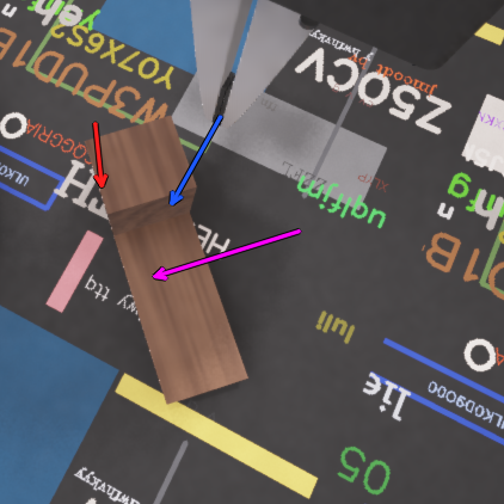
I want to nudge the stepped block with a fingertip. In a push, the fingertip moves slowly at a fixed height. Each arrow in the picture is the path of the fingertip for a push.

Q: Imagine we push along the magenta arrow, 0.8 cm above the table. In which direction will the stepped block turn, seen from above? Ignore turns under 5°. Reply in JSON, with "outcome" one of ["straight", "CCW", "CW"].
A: {"outcome": "CW"}

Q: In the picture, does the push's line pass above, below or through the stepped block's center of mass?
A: Below it

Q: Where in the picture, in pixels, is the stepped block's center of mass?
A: (156, 237)

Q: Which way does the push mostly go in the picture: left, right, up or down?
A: left
